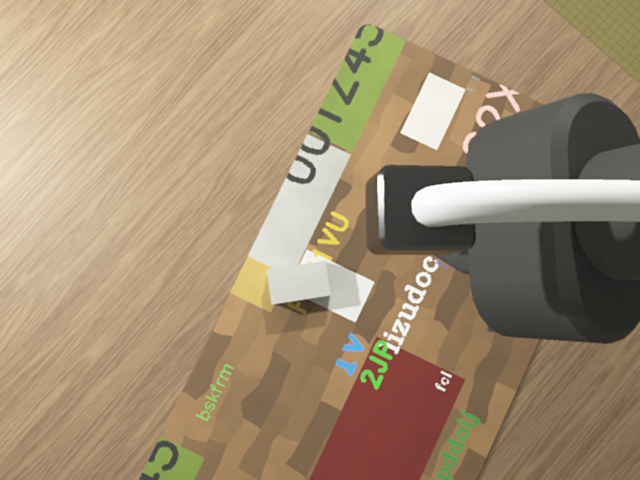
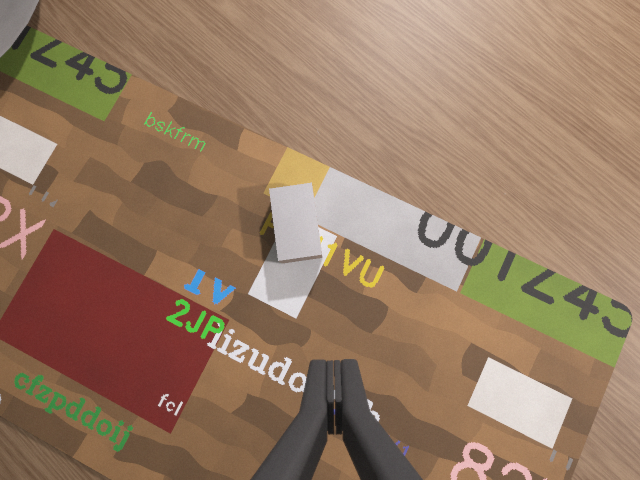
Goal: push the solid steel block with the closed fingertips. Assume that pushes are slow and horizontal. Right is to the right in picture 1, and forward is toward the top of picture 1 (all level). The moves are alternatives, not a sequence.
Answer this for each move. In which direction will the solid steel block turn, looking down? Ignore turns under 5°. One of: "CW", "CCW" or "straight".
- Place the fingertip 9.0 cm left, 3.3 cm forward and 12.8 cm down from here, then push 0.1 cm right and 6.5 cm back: CCW
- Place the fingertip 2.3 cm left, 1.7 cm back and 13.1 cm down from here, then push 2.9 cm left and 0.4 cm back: straight
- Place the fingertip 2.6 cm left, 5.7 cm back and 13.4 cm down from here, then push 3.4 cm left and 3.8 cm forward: CCW
